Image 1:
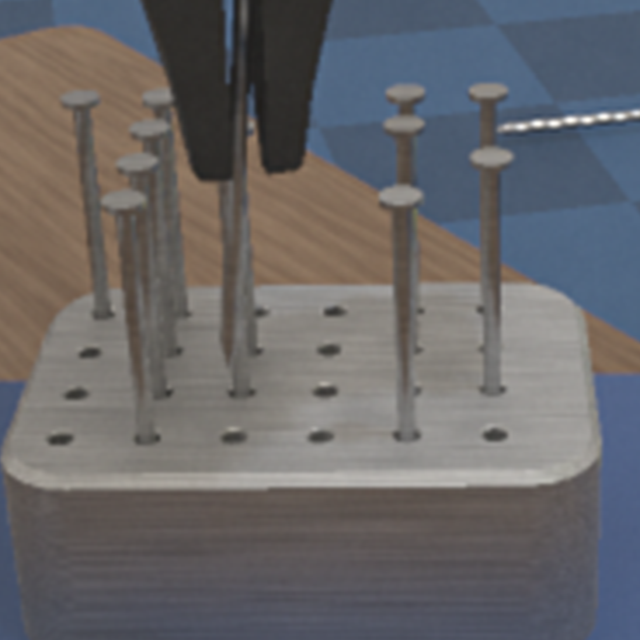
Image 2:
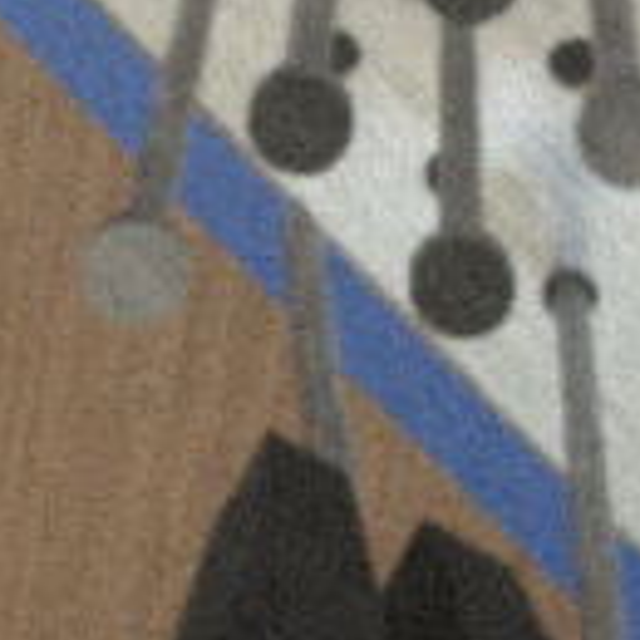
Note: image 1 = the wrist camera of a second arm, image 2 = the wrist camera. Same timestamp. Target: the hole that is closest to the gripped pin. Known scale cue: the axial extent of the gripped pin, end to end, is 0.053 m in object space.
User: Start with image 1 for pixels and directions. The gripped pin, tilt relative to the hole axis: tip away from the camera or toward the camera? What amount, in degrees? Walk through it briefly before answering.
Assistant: Tip at [228, 367]
30 mm back along its center line: [237, 145]
If it were straight, that would be at [211, 154]
The difference has a component of 10.0 px away from the camera
At about 3.21 px/mm, that's 10.0 / 3.21 = 3.1 mm
Its back end leans asin(3.1 / 30) = 6° that way, so its tip points toward the camera
Final answer: toward, 6 degrees
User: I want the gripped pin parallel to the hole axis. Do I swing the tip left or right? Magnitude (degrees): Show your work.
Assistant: Tip at [228, 367]
30 mm back along its center line: [237, 145]
If it were straight, that would be at [211, 154]
The difference has a component of 26.2 px right
At about 8.15 px/mm, that's 26.2 / 8.15 = 3.2 mm
Its back end leans asin(3.2 / 30) = 6° that way, so its tip points left
Final answer: right, 6 degrees
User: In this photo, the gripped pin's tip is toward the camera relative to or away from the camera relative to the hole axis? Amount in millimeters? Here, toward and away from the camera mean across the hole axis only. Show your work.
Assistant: Image 1: tip at [228, 367], hole at [233, 436]
Image 2: tip at [295, 196], hole at [332, 55]
Let g be the gap along the axis, d the offset away from image 1's camera, and s the offset to the right in image 1
s ≈ 0.0 mm
In image 1 it looks 8.9 mm out along the axis: 0.85 g + 0.53 d = 8.9
In image 2 it looks 8.1 mm out along the axis: 0.5 g - 0.73 d + 0.46 s = 8.1
Solving: g = 12.2 mm, d = -2.7 mm
Final answer: toward, 2.7 mm
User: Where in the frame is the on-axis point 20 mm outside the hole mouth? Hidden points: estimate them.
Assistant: [223, 303]
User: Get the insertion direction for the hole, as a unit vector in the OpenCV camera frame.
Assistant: [0.03, 0.90, 0.44]
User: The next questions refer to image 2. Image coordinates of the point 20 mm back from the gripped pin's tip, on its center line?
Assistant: [325, 426]
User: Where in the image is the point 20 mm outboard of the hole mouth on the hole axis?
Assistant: [314, 244]
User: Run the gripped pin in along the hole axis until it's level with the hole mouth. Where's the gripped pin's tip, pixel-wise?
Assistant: [308, 85]
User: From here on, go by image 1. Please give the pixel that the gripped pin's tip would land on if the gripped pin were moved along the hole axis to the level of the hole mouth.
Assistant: [234, 447]
